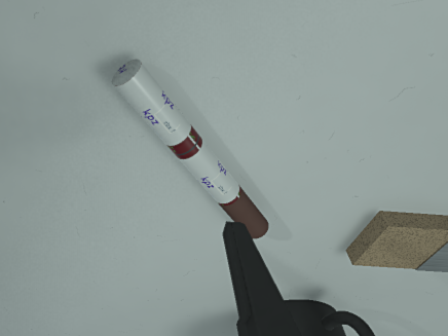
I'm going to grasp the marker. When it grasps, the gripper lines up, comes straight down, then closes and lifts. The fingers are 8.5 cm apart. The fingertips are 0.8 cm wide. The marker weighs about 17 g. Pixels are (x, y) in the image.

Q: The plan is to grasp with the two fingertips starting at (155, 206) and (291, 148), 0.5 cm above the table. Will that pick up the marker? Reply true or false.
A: true
